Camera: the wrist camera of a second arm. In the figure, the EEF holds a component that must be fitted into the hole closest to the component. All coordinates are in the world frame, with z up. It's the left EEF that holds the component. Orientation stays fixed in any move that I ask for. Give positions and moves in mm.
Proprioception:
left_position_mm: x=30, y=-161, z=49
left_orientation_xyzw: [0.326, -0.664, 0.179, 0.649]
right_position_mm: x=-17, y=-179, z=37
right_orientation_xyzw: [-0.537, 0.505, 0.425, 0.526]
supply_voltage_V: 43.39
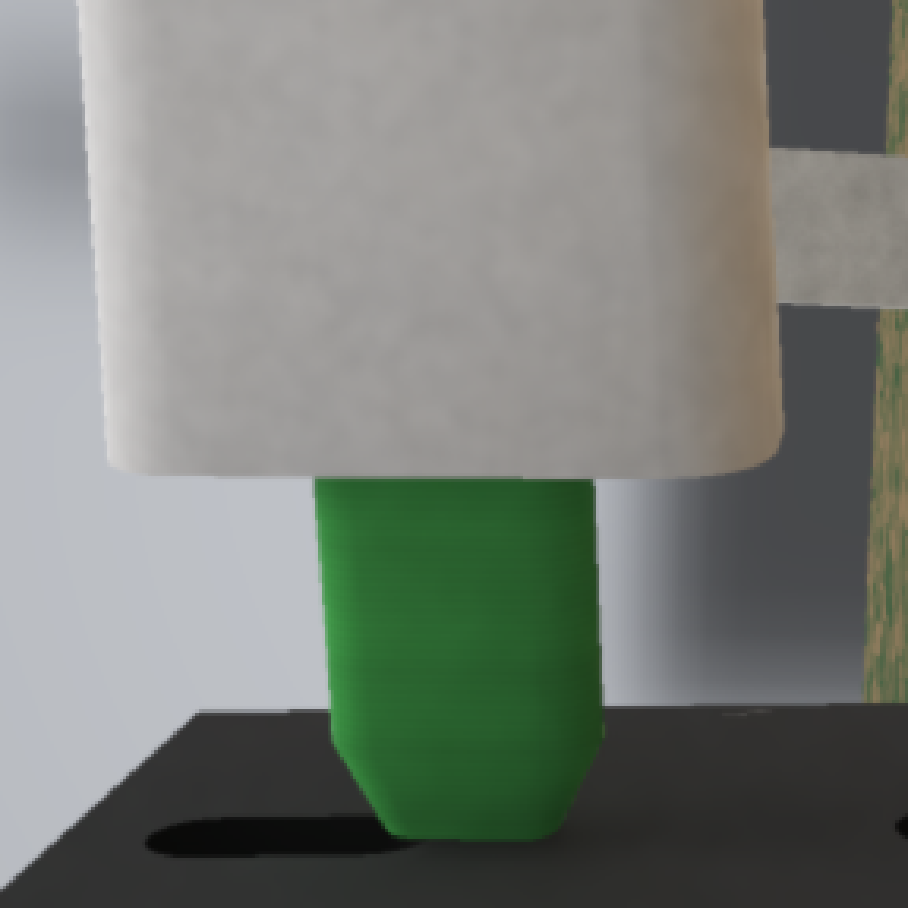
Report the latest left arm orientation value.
[0.326, -0.664, 0.179, 0.649]
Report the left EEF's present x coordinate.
30 mm
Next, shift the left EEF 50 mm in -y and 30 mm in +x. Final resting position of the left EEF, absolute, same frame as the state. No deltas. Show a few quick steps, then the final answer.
Now at x=30, y=-161, z=49
Move by x=30, y=-50, z=0
x: 30 + 30 = 60
y: -161 - 50 = -211
z: 49 + 0 = 49
=> x=60, y=-211, z=49
